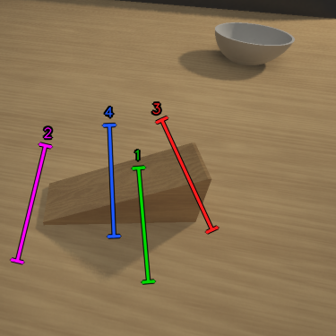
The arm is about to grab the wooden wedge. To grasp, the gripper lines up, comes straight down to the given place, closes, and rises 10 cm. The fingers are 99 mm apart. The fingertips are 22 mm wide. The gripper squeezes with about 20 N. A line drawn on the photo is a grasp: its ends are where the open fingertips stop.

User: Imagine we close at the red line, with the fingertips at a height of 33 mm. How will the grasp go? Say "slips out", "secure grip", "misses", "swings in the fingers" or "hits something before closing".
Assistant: secure grip
